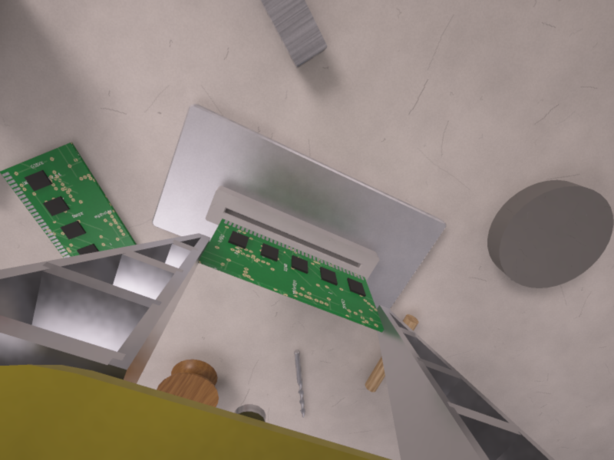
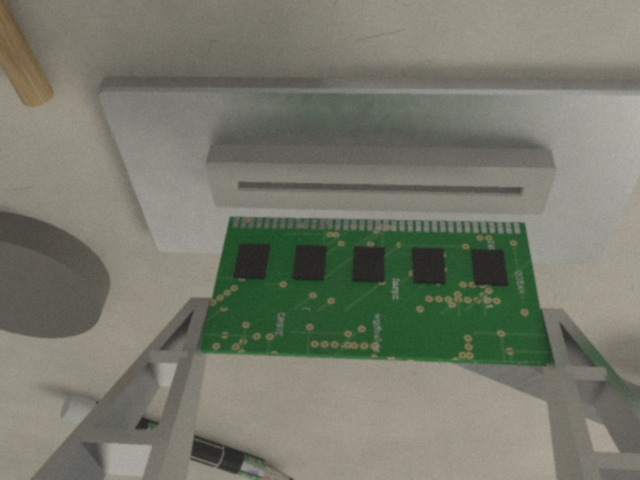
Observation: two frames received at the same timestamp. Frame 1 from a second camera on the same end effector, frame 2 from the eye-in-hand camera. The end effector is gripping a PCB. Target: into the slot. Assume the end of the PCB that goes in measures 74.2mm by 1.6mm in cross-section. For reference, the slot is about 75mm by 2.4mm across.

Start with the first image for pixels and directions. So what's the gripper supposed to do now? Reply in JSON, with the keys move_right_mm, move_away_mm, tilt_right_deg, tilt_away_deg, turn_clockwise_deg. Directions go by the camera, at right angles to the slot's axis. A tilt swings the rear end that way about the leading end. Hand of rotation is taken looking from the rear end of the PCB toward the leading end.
{"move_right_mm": -0.1, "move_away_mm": -0.2, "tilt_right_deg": 0, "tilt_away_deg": 0, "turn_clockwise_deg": 0}
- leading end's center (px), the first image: (296, 250)
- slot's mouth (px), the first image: (295, 239)
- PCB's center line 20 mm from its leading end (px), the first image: (296, 271)
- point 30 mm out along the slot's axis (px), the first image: (296, 269)
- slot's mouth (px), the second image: (376, 188)
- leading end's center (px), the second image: (374, 220)
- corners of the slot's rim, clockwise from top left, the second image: (239, 183), (518, 188), (516, 195), (240, 189)
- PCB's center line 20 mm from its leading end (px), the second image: (372, 284)
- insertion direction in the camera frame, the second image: [0.08, -0.76, 0.64]
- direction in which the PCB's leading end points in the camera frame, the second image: [0.07, -0.76, 0.65]
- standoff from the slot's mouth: 12 mm
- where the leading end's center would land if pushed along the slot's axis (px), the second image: (375, 188)
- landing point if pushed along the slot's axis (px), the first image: (295, 240)
